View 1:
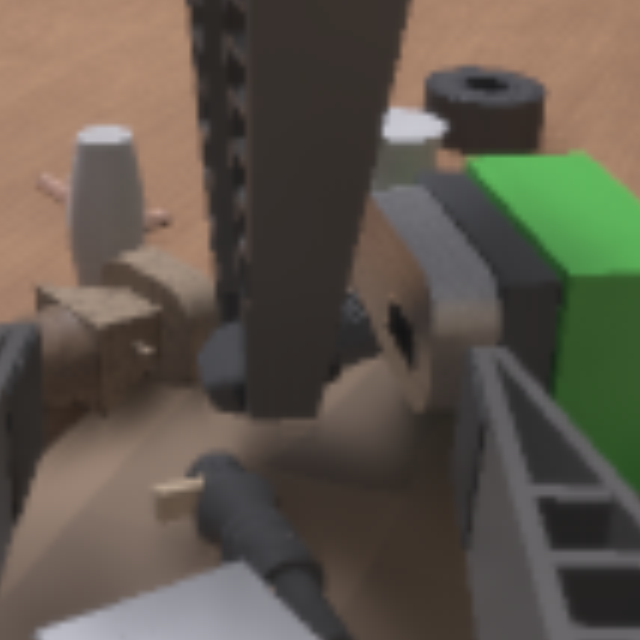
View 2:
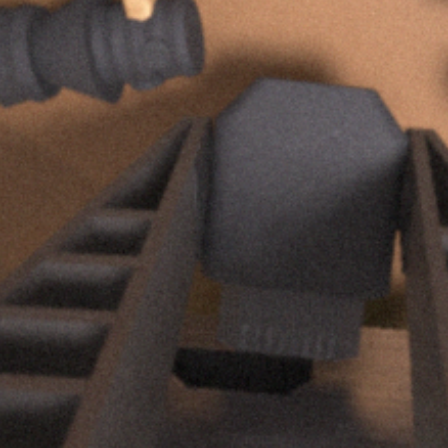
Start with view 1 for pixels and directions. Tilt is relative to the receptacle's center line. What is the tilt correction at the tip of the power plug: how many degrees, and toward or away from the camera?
13° away from the camera
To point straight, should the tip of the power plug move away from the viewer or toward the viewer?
away
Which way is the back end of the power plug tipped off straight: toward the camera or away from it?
The back end is tipped away from the camera.
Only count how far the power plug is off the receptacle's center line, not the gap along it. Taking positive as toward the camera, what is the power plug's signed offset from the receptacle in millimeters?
-5.6 mm
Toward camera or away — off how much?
5.6 mm away from the camera.
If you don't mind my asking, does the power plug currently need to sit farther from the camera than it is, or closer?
closer
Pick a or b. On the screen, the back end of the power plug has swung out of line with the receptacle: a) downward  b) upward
a
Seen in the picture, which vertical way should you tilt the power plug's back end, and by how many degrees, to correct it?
Up, 17°
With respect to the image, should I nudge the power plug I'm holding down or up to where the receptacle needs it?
down
